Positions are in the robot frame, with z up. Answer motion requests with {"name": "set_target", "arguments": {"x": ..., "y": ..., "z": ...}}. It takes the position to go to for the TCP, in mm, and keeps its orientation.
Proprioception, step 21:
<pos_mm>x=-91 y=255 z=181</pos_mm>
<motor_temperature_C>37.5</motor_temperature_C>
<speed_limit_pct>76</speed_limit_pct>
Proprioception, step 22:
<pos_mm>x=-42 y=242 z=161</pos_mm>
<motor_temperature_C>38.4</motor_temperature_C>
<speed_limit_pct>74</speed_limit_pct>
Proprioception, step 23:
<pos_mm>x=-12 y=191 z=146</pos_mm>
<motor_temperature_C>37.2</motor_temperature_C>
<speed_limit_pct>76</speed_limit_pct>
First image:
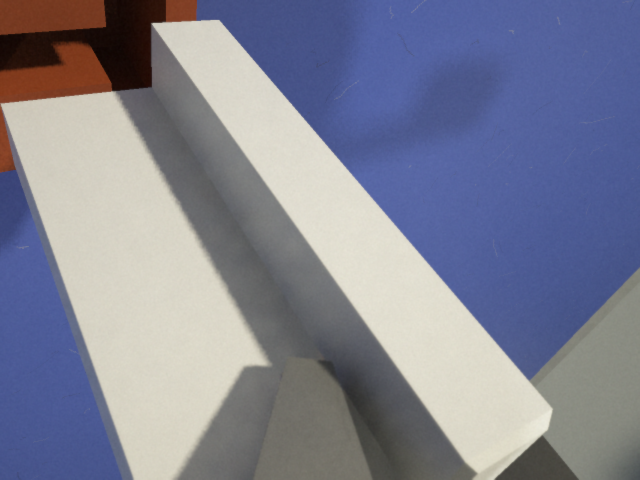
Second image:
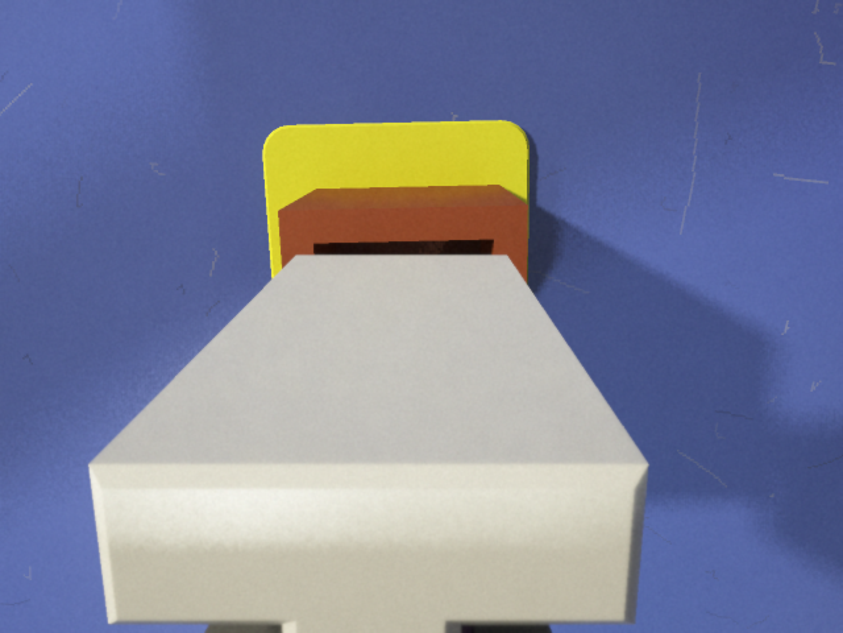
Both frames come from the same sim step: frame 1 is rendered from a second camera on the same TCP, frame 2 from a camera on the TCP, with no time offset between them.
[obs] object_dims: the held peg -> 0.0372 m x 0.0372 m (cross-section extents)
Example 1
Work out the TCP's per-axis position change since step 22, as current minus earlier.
x=30 y=-51 z=-15

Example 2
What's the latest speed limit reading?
76%

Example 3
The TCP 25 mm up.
{"name": "set_target", "arguments": {"x": -12, "y": 191, "z": 171}}
